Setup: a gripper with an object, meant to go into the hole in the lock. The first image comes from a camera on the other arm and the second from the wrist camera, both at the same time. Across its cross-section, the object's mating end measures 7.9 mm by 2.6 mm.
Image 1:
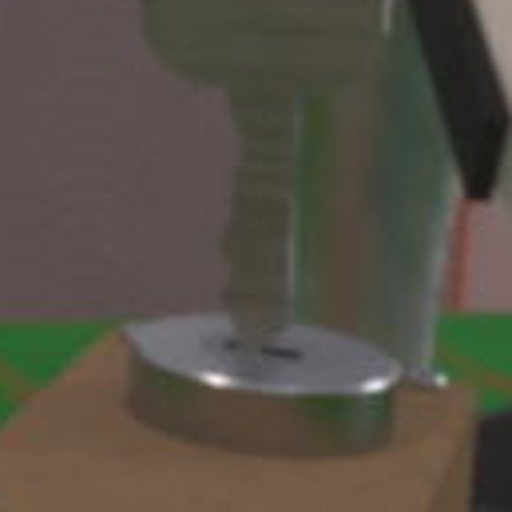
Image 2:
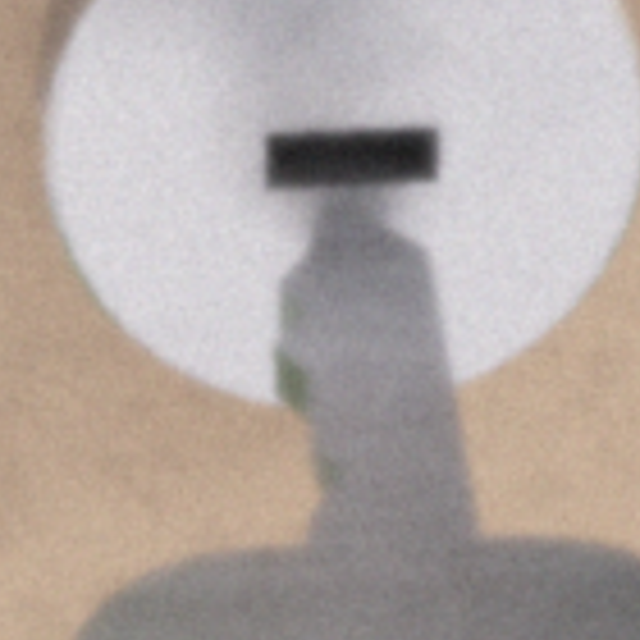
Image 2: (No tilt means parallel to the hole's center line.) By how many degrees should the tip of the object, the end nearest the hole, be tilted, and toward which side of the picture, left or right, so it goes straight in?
2° to the left
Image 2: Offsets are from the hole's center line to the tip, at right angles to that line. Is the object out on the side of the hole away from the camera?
Yes
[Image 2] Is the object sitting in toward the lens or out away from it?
out
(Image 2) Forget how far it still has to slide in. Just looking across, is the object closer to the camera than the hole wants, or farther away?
farther away
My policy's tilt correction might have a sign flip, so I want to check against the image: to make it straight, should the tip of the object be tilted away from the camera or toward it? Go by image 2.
The tip should be tilted toward the camera.
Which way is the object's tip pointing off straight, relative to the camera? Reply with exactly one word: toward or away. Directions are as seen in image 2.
away
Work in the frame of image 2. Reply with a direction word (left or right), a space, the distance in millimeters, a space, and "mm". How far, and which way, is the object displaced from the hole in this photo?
left 1.5 mm
